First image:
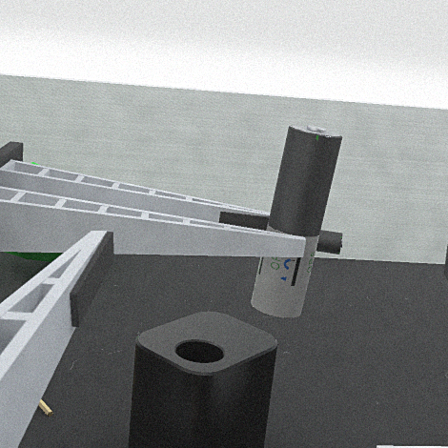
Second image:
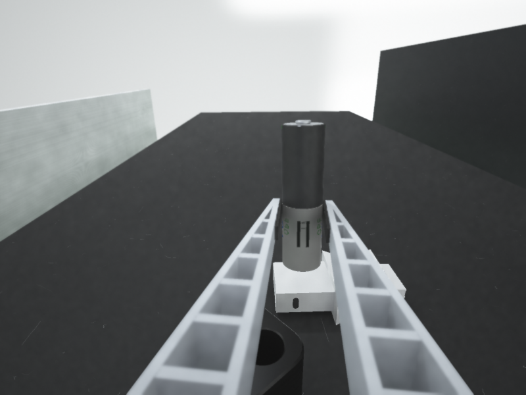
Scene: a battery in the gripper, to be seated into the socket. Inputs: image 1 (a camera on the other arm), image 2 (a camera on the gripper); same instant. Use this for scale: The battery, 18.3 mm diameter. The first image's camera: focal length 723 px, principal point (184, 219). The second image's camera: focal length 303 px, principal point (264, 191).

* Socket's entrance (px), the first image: (199, 350)
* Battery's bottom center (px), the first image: (275, 308)
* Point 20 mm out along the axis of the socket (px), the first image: (204, 303)
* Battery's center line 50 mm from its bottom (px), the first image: (306, 173)
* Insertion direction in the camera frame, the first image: [-0.09, 0.96, 0.28]
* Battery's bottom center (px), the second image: (301, 262)
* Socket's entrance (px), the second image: (263, 345)
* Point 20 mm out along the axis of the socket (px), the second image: (262, 309)
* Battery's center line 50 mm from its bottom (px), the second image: (302, 159)
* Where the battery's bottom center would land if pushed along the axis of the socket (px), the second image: (299, 307)
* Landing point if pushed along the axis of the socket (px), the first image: (266, 376)
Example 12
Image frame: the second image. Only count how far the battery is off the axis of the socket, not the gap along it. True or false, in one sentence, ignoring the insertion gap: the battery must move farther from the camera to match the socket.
False, it must not move farther from the camera.
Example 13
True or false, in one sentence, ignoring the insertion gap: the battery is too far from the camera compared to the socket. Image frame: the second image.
True, it is too far from the camera.
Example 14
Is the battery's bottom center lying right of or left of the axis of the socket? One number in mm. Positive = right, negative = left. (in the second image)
17.1
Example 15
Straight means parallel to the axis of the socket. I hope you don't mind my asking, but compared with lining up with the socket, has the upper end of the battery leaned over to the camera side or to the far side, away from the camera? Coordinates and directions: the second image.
Far side
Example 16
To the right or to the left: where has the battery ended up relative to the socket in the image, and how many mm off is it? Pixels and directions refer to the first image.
To the right, 26.3 mm
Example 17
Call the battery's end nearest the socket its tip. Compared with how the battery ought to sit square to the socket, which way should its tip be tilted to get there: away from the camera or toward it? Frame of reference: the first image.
Away from the camera
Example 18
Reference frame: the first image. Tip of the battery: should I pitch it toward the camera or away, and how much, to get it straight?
Away, 2°
